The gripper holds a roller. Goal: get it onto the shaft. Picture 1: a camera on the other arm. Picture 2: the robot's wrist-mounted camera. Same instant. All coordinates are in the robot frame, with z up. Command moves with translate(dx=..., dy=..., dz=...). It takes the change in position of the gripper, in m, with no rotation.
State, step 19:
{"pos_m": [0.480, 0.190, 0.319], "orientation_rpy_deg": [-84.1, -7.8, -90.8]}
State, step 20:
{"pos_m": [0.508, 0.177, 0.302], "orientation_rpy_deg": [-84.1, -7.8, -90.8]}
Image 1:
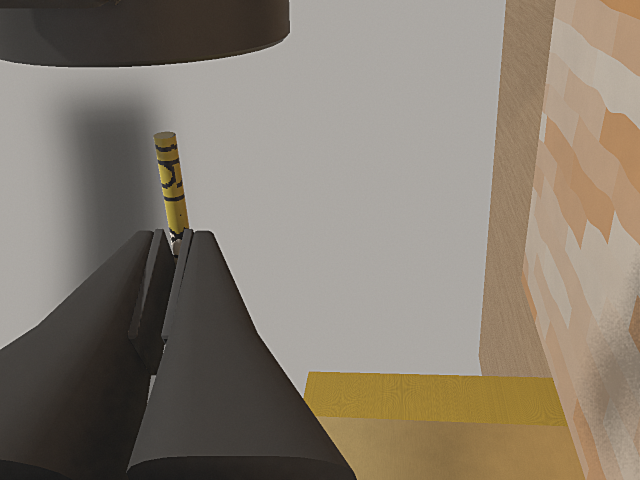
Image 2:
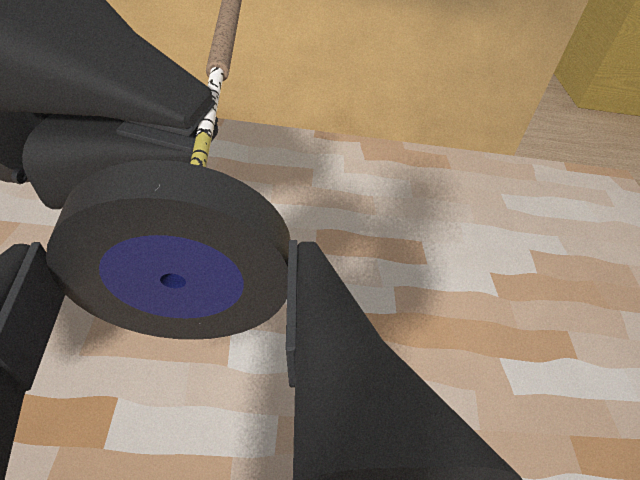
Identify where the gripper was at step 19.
[0.480, 0.190, 0.319]
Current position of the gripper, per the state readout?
[0.508, 0.177, 0.302]
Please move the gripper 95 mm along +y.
translate(dx=0.000, dy=0.095, dz=0.000)
